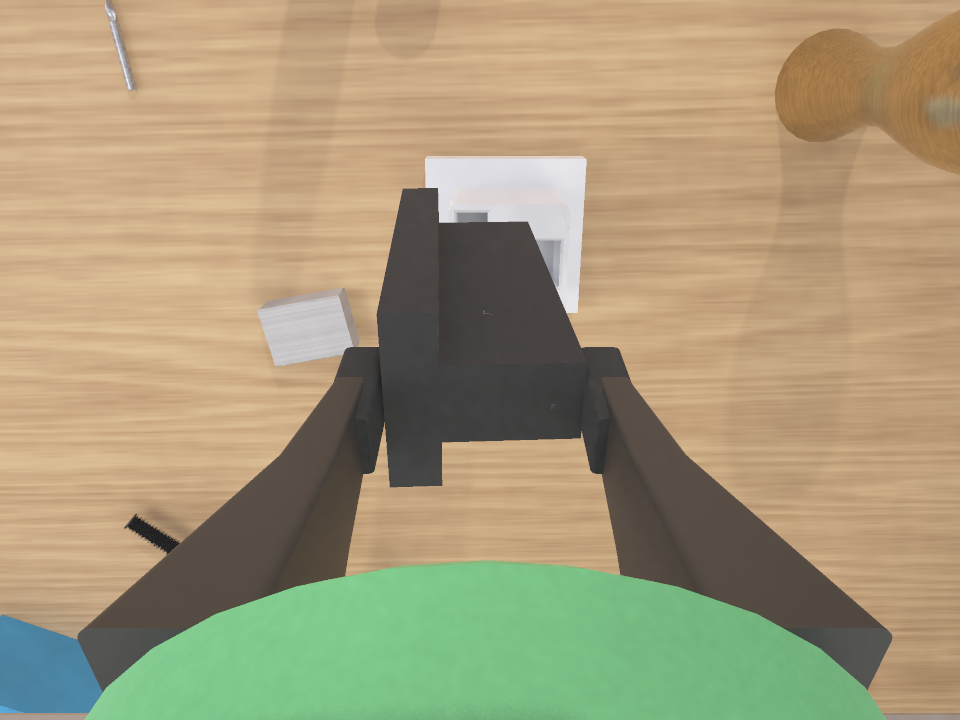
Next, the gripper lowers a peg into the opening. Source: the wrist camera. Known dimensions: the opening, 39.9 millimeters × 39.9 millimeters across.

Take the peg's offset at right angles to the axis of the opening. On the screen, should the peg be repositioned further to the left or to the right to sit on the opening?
It should be repositioned further to the right.
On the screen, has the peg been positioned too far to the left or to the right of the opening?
It has been positioned too far to the left.
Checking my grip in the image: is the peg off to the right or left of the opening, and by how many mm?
Left, 15.4 mm
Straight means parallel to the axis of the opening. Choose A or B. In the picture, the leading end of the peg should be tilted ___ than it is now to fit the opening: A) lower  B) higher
A
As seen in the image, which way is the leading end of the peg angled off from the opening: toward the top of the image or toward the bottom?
top
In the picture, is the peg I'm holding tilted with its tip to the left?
Yes
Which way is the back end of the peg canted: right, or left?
It's canted right.
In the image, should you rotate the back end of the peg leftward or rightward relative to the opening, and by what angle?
Leftward, 3.1°
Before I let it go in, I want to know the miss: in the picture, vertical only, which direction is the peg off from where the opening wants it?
Up
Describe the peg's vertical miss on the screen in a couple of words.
Too far up
